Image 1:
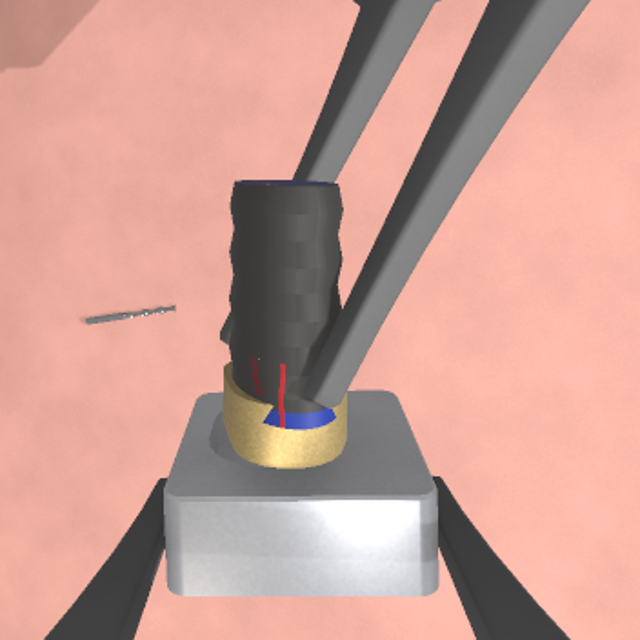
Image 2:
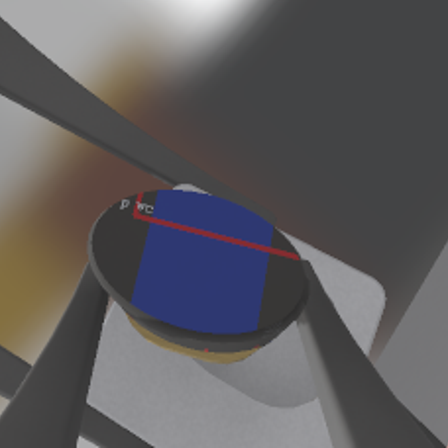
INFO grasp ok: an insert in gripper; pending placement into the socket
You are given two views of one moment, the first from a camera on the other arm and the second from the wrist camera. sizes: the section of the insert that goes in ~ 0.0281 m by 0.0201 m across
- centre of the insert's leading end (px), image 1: (282, 433)
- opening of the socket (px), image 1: (273, 428)
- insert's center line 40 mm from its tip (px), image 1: (284, 209)
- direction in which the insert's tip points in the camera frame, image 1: [-0.01, 1.00, 0.04]
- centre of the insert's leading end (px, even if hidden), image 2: (198, 297)
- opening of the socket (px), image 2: (257, 321)
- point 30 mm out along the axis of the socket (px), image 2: (269, 294)
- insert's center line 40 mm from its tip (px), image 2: (195, 263)
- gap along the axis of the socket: 3.9 mm
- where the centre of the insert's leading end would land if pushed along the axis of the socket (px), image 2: (198, 300)
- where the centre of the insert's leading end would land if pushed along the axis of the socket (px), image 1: (282, 455)

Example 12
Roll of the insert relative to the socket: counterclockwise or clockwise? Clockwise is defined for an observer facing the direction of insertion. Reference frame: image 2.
counterclockwise

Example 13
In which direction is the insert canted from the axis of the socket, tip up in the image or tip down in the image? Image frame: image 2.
up

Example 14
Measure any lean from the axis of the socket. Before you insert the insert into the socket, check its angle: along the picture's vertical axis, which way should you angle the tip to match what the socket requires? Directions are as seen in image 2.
Down

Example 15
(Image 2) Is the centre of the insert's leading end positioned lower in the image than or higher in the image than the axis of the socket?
higher

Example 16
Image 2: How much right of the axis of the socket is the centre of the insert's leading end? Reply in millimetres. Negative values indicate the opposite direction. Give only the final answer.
-11.0

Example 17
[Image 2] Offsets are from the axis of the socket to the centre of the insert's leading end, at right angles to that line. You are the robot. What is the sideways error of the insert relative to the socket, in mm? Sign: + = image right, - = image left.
-11.0 mm

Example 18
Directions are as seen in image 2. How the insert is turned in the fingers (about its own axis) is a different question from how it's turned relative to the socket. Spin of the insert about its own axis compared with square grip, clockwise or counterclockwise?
clockwise

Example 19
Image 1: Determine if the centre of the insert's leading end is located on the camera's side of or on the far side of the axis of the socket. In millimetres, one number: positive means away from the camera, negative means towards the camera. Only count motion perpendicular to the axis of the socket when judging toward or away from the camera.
-11.4
